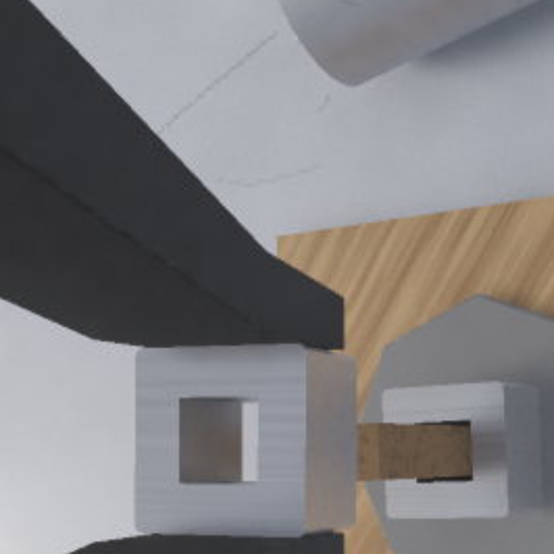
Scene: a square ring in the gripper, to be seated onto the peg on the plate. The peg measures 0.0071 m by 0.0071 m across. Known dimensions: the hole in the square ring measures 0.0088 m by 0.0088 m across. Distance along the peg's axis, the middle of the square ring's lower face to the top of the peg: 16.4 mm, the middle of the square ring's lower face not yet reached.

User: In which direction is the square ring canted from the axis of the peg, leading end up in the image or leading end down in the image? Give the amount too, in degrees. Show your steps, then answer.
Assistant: Leading end at [277, 441]
10 mm back along its center line: [239, 441]
If it were straight, that would be at [227, 441]
The difference has a component of 0.6 px up in the image
At about 9.49 px/mm, that's 0.6 / 9.49 = 0.1 mm
Its tail end leans asin(0.1 / 10) = 1° that way, so its leading end points down in the image
Answer: Down, 1°

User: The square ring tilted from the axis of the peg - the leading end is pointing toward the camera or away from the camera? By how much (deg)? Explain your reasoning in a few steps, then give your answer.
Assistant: If it were straight, the square ring would be seen about 32° from end-on
It's seen about 24° from end-on
Its tail end leans 32 - 24 = 8° toward the camera, so its leading end points away from the camera
Answer: Away, 8°

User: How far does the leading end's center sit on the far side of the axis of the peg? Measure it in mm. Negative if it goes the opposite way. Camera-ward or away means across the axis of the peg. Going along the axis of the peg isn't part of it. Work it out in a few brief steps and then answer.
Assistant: Leading end at [277, 441], peg at [353, 452]
Gap along the axis ≈ 16.4 mm
Pushed straight on, it lands at [347, 442]
Its miss has a component of 5.6 px away from the camera
Scale that way ≈ 7.03 px/mm
Offset = 5.6 / 7.03 = 0.8 mm
Answer: +0.8

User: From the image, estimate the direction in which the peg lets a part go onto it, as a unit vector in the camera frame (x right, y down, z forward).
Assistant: [0.47, 0.00, 0.88]

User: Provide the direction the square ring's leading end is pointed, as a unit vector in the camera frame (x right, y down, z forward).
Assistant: [0.34, 0.01, 0.94]

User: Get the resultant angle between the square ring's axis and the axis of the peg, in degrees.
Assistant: 8°
